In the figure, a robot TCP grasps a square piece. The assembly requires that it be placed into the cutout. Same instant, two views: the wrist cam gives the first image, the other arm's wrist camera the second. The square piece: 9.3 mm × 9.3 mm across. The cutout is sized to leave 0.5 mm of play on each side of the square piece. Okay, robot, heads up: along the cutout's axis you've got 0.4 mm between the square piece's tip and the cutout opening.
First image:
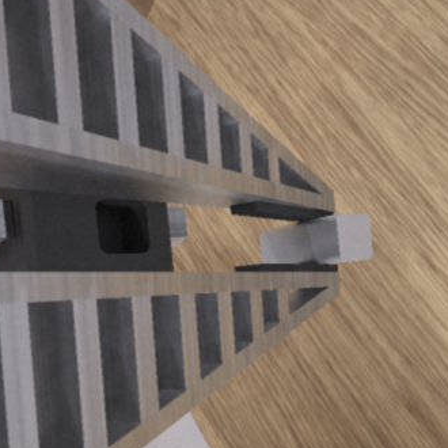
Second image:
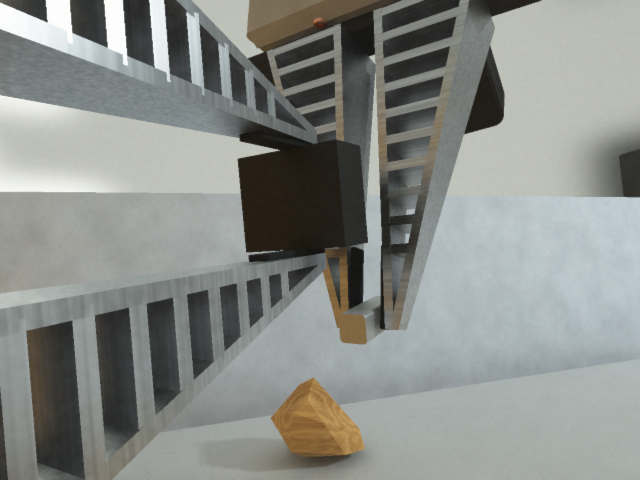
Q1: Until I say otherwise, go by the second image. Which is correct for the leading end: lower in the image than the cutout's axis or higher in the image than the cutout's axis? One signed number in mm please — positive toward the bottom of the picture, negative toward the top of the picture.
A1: 37.0
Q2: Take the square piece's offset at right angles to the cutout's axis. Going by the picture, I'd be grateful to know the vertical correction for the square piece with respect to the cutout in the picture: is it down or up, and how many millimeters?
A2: Up, 37.0 mm
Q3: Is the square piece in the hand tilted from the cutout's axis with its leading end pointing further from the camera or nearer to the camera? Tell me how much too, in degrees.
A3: further, 2°
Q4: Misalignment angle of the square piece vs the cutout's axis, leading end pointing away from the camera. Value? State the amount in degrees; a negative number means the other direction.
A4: 2
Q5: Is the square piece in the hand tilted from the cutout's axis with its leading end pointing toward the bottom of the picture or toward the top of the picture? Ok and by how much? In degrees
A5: down, 1°
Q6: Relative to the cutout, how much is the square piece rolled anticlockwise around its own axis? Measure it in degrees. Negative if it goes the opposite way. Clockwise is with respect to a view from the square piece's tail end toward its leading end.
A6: 1
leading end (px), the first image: (277, 249)
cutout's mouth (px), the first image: (123, 226)
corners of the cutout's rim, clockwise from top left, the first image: (94, 198), (145, 201), (151, 253), (100, 254)
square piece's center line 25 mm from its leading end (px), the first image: (352, 237)
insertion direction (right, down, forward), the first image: [-0.68, 0.05, 0.73]
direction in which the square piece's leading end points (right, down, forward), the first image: [-0.66, 0.02, 0.75]
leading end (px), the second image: (352, 329)
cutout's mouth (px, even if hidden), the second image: (327, 210)
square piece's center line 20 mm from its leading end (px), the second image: (379, 312)
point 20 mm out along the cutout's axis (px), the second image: (355, 209)
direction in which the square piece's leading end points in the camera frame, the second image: [-0.51, 0.10, -0.85]
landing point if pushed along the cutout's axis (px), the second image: (351, 329)
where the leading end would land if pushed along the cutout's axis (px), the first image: (276, 249)
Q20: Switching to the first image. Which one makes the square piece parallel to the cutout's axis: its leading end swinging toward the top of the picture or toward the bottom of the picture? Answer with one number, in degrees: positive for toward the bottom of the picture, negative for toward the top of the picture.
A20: 1
